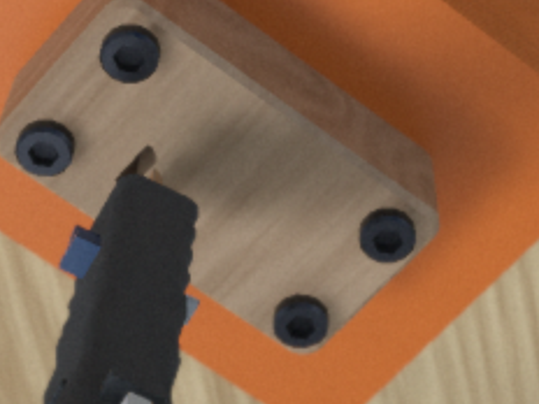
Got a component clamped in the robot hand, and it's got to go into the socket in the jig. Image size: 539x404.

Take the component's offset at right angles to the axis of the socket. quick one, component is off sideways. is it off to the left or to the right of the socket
to the right
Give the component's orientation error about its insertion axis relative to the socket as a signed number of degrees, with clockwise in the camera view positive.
-11°
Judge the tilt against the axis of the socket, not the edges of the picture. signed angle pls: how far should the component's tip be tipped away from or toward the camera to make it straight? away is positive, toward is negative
-2°
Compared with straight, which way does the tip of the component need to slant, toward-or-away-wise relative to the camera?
Toward the camera
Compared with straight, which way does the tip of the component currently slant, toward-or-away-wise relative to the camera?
Away from the camera
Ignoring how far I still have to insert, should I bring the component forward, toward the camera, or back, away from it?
I should bring it forward.
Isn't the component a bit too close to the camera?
No
